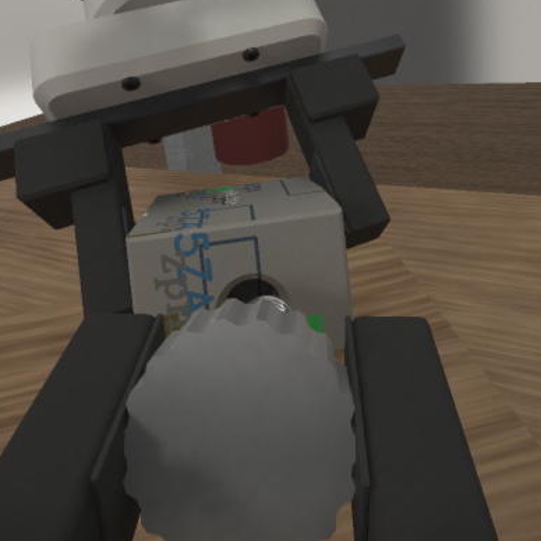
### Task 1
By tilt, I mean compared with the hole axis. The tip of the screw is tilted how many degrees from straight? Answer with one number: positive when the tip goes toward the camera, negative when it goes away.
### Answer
-7.4°
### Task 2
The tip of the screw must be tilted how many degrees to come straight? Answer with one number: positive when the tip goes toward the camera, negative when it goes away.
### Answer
+7.4°
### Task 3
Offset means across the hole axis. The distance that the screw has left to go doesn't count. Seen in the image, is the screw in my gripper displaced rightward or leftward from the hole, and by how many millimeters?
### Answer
Rightward, 2.6 mm
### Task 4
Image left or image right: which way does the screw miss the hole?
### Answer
Image right
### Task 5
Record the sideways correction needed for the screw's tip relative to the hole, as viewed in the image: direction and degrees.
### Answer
Left, 8.3°
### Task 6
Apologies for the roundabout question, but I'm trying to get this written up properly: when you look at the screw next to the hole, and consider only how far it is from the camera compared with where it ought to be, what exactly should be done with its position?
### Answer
Move it farther from the camera
